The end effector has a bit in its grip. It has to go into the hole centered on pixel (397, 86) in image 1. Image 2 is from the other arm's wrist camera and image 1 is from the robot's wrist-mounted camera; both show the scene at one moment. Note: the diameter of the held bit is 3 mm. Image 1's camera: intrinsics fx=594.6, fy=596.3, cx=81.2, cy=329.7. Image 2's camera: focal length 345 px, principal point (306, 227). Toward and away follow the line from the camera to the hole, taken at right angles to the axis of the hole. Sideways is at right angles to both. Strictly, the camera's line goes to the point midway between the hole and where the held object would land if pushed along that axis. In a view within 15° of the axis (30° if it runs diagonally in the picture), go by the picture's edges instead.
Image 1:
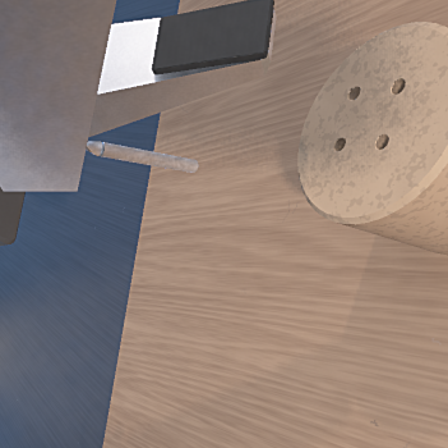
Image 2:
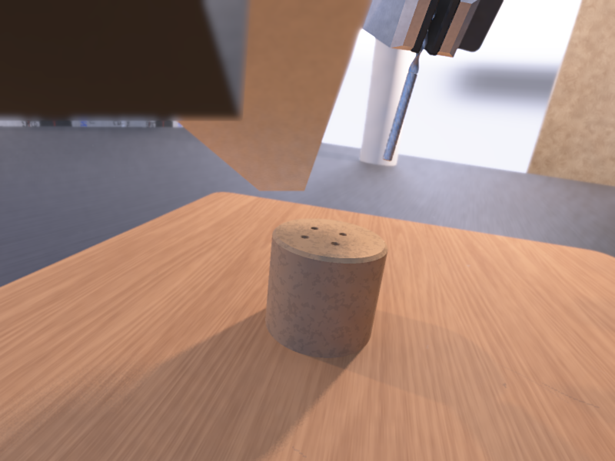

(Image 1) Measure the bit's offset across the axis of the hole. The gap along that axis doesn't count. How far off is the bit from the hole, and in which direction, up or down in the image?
31 mm down
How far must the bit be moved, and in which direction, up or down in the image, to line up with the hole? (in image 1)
31 mm up
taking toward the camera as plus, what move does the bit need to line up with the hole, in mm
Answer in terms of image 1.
+12 mm
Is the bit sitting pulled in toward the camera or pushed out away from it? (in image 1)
Pushed out away from the camera, 12 mm.
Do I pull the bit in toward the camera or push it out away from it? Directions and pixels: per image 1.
Pull it in toward the camera, 12 mm.
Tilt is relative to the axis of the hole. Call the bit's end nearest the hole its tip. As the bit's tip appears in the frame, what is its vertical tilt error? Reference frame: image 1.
Tip tilted up
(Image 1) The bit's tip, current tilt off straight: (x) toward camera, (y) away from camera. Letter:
y
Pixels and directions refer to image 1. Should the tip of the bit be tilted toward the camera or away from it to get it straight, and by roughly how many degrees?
Toward the camera, 4°
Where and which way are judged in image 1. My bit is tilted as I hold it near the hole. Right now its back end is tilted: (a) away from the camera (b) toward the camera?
b
